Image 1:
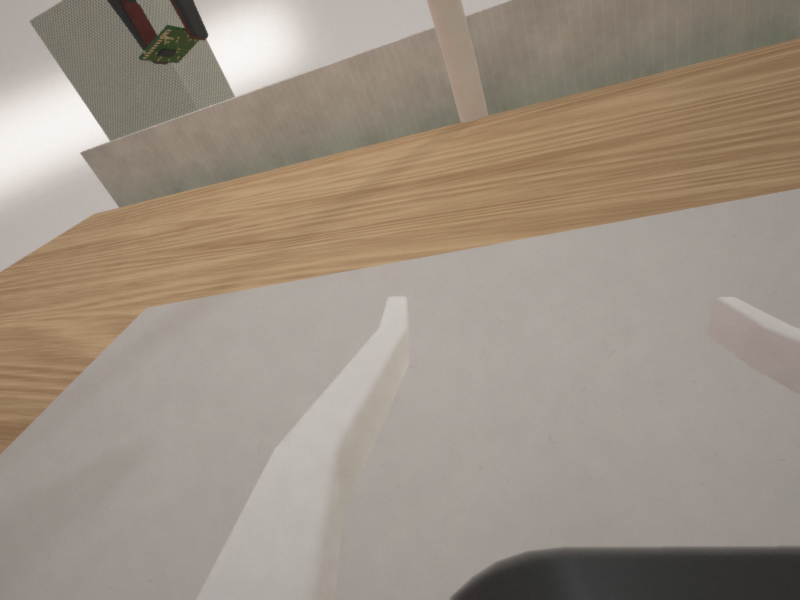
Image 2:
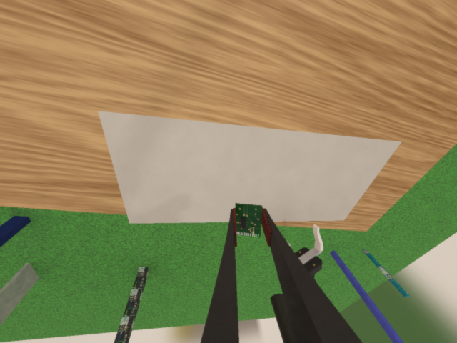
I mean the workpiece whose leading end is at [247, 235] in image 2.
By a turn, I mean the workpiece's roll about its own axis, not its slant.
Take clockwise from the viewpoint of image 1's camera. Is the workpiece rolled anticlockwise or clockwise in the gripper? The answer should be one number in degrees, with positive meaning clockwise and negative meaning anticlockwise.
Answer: -11
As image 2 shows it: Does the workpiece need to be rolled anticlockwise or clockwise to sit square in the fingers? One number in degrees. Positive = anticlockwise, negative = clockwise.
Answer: +11
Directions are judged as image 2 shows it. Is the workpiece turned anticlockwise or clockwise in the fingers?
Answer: Clockwise
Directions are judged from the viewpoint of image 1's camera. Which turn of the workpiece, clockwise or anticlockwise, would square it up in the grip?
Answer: Clockwise
